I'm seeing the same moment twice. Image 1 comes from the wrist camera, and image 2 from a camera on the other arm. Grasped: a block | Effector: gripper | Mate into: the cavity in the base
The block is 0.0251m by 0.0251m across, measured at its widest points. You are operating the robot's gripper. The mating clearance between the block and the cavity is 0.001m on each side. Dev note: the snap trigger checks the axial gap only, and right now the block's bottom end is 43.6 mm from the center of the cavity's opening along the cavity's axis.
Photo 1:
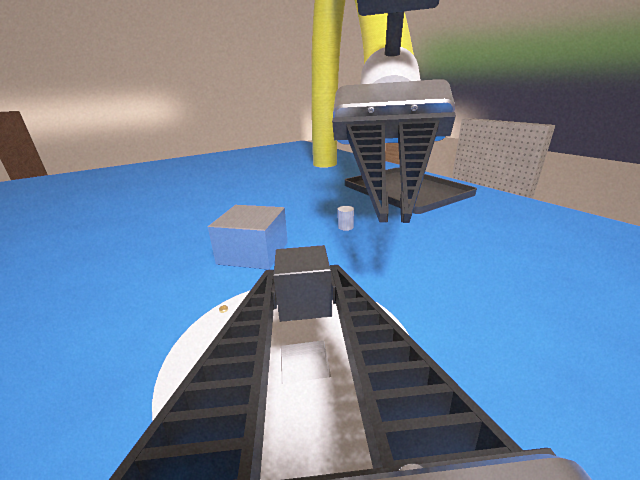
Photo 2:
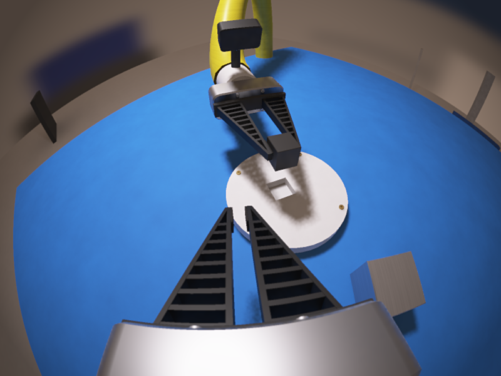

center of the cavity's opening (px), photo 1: (304,360)
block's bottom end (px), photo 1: (305,303)
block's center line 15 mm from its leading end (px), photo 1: (302,278)
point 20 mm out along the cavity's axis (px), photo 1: (302,334)
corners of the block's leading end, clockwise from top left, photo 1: (281,292), (326,288), (331,316), (280,321)
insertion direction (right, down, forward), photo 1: [0.03, 0.89, 0.46]
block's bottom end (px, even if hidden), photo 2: (281,160)
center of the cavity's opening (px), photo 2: (281,188)
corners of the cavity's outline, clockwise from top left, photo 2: (266,183), (285,177), (296,193), (275,200)
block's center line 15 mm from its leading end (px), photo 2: (282,150)
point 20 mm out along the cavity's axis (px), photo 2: (282,177)
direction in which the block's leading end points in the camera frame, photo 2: [0.00, 0.61, 0.79]
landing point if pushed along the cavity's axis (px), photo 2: (278,187)
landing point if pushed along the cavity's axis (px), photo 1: (309,363)
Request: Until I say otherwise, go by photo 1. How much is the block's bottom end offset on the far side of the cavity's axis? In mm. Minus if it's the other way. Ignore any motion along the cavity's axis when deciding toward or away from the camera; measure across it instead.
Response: -2.8
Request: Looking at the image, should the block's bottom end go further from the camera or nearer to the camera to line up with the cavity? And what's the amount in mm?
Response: 2.8 mm further
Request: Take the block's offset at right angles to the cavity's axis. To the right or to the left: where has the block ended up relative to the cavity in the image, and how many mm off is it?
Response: To the right, 2.6 mm
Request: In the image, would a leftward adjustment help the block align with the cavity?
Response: Yes
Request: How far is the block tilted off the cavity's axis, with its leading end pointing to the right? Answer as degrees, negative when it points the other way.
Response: 1
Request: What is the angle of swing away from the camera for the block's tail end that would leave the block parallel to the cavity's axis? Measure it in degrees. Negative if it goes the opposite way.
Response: -2
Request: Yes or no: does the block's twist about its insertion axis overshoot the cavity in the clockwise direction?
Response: Yes
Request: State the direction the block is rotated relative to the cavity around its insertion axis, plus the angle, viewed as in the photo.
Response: clockwise, 3°
